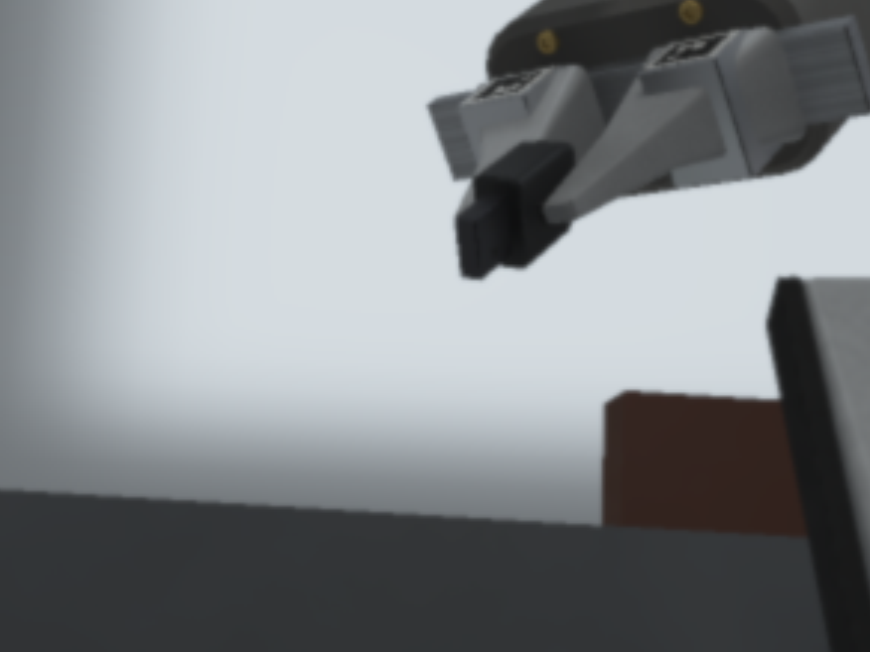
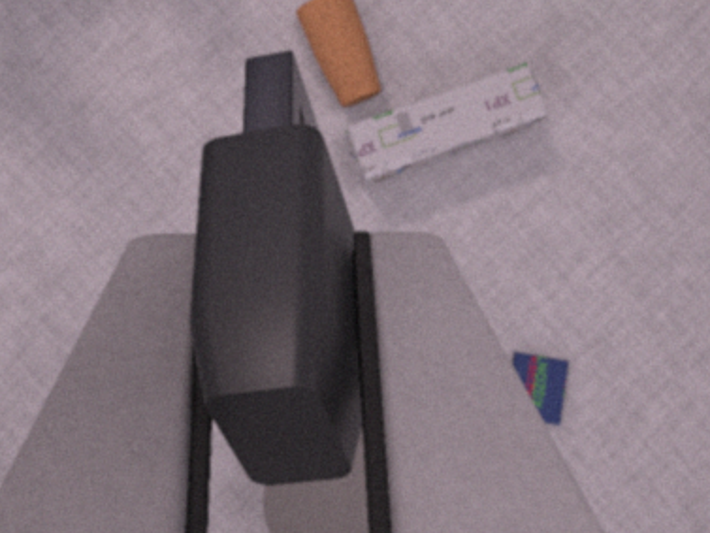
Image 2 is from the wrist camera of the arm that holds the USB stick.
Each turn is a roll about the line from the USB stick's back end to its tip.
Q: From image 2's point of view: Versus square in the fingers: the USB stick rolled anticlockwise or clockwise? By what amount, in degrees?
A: 14° anticlockwise
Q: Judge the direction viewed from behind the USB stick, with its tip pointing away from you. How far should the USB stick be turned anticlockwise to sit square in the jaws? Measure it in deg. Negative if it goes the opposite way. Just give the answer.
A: -14
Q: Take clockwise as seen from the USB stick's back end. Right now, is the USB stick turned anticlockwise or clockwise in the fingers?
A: anticlockwise
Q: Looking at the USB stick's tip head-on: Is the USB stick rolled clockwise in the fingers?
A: yes
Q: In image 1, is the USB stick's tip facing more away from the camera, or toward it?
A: toward
